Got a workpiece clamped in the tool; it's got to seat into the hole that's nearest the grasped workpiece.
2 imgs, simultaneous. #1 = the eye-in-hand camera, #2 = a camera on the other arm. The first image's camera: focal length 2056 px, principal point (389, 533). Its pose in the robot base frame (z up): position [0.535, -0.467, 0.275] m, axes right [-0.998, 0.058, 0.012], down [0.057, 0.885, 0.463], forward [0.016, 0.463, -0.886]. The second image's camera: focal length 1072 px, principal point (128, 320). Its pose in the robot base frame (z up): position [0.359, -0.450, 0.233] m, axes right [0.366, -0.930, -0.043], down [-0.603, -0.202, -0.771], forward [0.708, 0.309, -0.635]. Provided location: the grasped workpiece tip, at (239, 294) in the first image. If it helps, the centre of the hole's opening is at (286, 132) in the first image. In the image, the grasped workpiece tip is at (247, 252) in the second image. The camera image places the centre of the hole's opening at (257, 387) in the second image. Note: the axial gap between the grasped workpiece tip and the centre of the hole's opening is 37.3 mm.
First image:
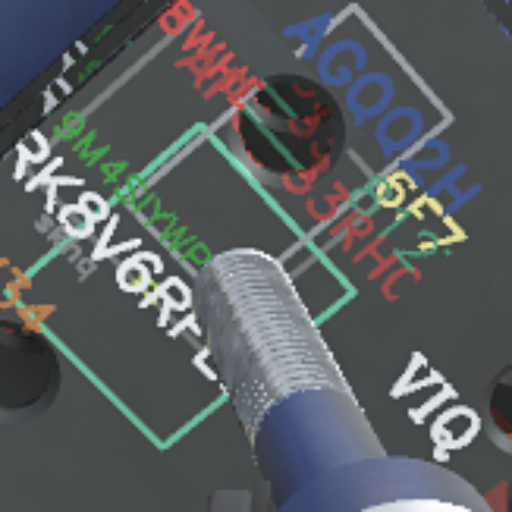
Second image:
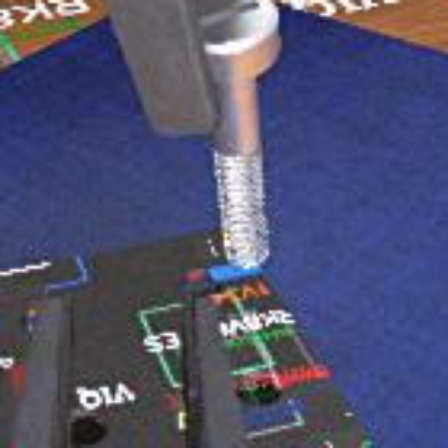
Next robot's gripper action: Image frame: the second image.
Swing the workpiece's tail end 5° right and 12° to the far side, pivoting on its tip. Move the workpiece 4 mm right and 5 mm to the near side. Then slide it straight in.
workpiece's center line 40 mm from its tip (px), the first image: (329, 476)
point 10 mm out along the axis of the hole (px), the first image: (283, 159)
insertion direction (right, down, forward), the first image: [-0.01, -0.46, 0.89]
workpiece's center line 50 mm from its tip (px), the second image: (230, 77)
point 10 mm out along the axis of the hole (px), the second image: (258, 356)
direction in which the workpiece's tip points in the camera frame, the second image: [0.15, 0.62, 0.77]
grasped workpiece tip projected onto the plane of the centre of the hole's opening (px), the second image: (243, 373)
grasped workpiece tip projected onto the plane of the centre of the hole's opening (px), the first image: (257, 175)
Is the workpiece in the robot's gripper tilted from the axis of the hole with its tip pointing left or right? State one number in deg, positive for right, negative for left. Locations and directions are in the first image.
-13
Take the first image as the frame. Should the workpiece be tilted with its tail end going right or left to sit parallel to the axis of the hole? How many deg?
left, 13°
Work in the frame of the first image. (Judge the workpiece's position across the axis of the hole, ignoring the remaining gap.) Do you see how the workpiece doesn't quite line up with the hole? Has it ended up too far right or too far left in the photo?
It's ended up too far left.
